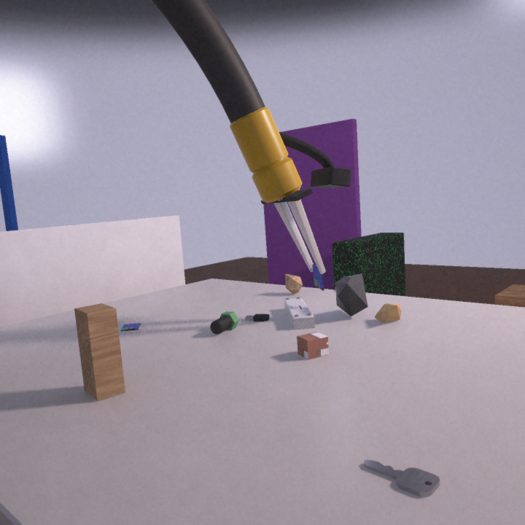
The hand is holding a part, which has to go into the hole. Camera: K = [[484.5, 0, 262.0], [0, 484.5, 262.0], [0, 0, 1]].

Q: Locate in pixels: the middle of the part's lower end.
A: [319, 287]

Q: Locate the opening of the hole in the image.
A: [300, 307]

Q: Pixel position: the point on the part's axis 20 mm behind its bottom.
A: [317, 274]

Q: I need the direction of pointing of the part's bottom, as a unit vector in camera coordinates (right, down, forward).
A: [0.15, 0.91, 0.38]

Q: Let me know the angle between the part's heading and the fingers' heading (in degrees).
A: 17.8

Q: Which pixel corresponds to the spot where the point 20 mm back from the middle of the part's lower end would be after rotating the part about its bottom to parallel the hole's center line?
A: [318, 273]

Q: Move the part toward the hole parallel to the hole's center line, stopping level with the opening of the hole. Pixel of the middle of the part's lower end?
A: [320, 305]

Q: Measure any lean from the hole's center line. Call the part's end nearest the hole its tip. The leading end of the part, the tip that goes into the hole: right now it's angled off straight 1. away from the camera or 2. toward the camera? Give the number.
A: 1

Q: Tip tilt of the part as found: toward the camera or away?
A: As found, the tip is tilted 15.1° away from the camera.

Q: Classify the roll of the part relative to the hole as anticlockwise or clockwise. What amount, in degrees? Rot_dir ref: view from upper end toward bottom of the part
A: Unclear from this view: somewhere between 6.0 deg anticlockwise and 33.0 deg anticlockwise. I'd look again from closer, or from another side.

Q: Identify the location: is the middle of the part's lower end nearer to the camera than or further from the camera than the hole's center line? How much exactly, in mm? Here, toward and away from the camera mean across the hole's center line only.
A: Unclear from this view: somewhere between 5 mm nearer and 21 mm further. I'd look again from closer, or from another side.
